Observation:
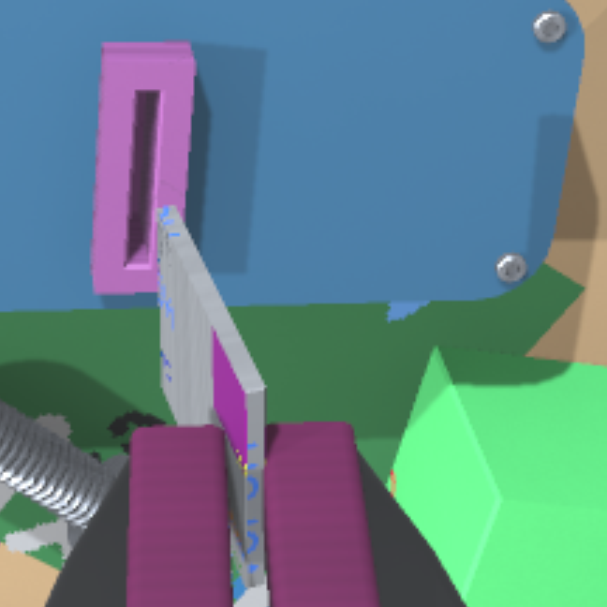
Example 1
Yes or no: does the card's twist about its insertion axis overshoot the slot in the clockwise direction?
No
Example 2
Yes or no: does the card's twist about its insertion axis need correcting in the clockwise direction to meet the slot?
Yes
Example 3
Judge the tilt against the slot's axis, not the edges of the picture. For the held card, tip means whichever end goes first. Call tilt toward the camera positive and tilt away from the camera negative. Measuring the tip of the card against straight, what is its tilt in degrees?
+2°
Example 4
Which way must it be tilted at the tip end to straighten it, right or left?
right
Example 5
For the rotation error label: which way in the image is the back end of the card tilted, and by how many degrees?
Right, 8°
